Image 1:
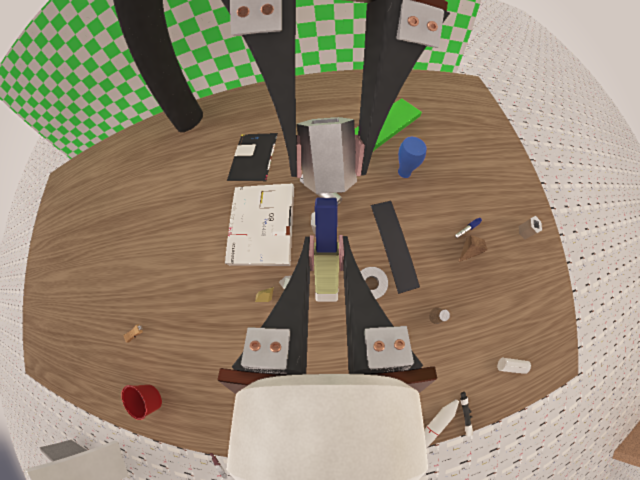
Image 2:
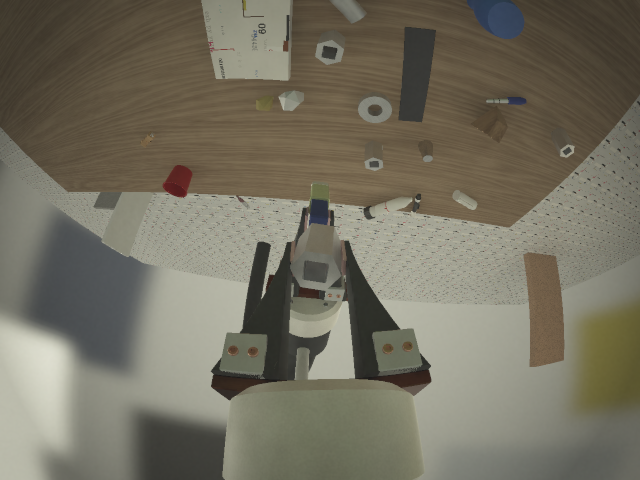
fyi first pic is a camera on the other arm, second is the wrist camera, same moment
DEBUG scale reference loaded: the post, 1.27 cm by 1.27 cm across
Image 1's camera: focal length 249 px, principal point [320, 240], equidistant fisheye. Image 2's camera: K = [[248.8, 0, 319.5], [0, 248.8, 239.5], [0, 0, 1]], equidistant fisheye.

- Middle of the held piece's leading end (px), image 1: [330, 183]
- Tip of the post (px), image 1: [326, 201]
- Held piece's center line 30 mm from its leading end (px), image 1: [325, 127]
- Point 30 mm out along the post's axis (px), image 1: [325, 149]
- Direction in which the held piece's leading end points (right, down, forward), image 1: [0.09, 0.82, 0.57]
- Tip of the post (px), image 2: [318, 224]
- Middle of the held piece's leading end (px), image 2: [320, 241]
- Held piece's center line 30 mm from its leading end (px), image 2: [316, 268]
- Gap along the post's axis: 12.8 mm
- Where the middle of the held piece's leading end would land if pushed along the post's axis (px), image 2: [320, 231]
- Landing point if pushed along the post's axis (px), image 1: [330, 205]
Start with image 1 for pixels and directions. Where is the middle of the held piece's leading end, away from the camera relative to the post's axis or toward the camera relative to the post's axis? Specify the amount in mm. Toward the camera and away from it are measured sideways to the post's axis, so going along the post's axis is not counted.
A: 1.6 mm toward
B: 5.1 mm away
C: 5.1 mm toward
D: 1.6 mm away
C
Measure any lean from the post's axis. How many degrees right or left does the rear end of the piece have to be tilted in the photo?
4° right.
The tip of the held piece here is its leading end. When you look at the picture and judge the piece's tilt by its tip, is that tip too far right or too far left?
The tip is too far right.
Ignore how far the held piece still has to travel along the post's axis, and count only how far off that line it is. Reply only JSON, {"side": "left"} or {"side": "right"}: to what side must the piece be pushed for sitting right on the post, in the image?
{"side": "left"}
